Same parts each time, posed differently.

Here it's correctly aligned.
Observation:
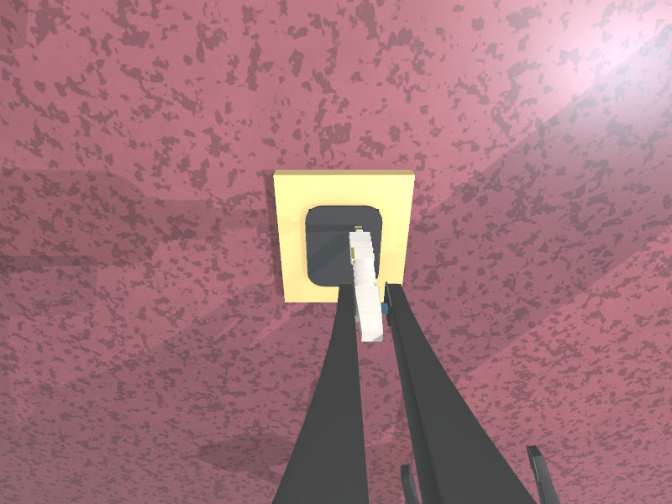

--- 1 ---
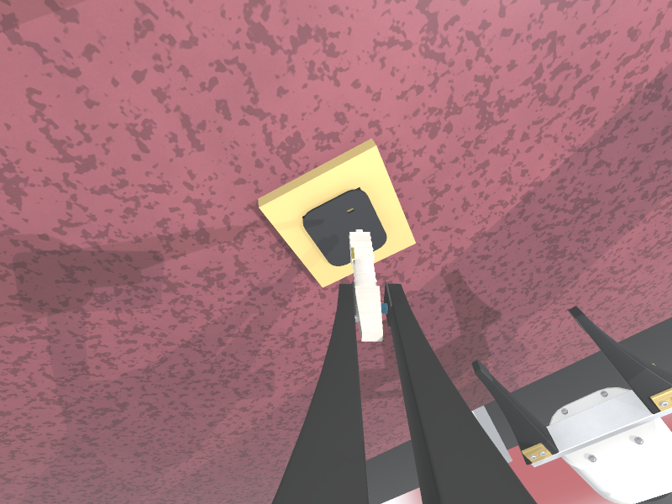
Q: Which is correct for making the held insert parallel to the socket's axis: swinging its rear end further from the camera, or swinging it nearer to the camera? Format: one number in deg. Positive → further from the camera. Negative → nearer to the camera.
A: 16
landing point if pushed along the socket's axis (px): (348, 206)
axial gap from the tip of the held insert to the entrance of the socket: 0.0237 m

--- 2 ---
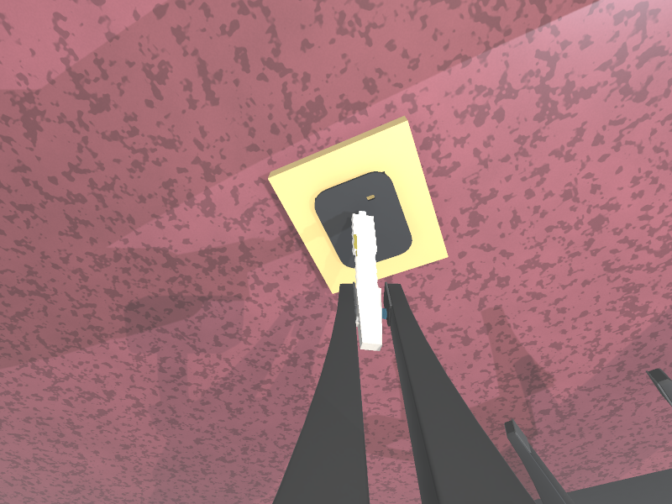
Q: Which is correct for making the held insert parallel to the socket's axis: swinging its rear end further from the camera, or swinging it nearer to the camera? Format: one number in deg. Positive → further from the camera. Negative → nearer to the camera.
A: -8
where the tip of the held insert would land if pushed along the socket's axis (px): (361, 211)
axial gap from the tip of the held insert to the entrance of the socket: 0.0014 m

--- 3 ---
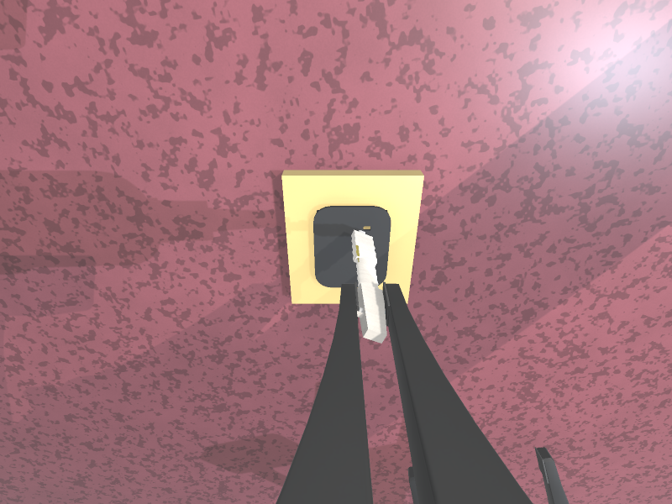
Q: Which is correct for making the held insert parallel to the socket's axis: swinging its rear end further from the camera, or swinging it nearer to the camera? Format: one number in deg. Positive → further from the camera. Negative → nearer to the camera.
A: 1
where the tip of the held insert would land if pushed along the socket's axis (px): (361, 230)
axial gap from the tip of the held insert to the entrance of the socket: 0.0030 m

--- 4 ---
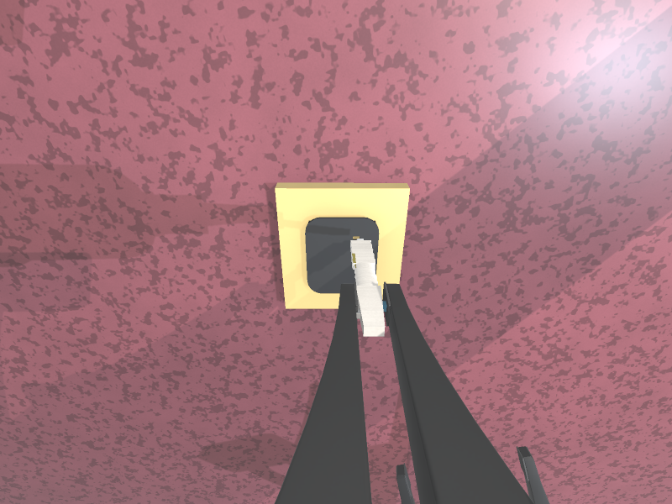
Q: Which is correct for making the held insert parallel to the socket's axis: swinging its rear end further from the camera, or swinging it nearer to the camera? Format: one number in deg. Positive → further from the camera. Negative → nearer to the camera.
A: 6
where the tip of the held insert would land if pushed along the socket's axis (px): (359, 232)
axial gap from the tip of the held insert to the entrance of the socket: 0.0096 m

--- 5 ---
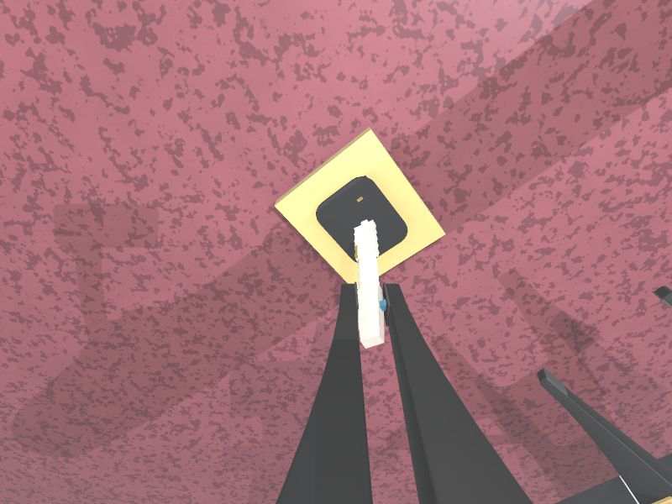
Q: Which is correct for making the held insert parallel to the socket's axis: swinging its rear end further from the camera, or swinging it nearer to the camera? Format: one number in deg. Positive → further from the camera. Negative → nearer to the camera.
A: -5
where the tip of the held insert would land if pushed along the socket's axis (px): (361, 200)
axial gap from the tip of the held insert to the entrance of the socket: 0.0301 m

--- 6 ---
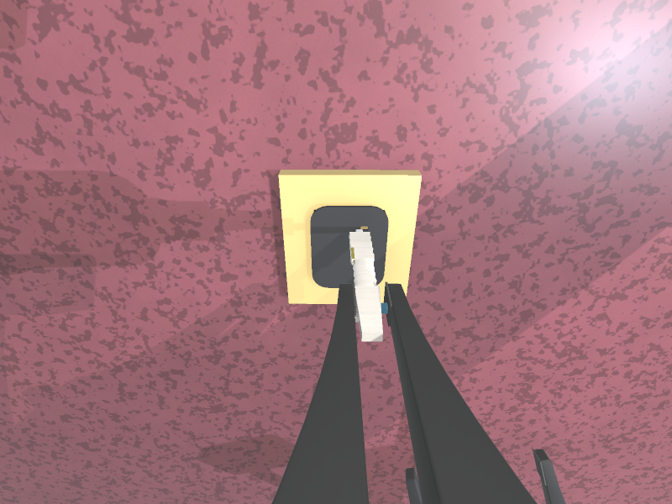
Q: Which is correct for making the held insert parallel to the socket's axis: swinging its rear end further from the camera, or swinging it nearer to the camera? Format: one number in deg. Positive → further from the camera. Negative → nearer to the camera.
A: 0
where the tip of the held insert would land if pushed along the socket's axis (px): (358, 229)
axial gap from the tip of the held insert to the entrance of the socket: 0.0018 m

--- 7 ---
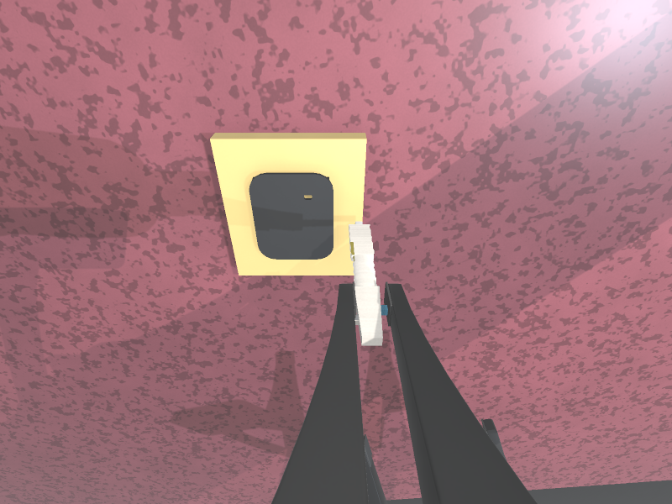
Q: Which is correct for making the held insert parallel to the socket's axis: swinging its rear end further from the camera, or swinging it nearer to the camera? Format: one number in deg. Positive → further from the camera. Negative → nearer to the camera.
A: 1
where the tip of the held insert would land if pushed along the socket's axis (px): (358, 222)
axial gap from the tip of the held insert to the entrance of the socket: 0.0002 m
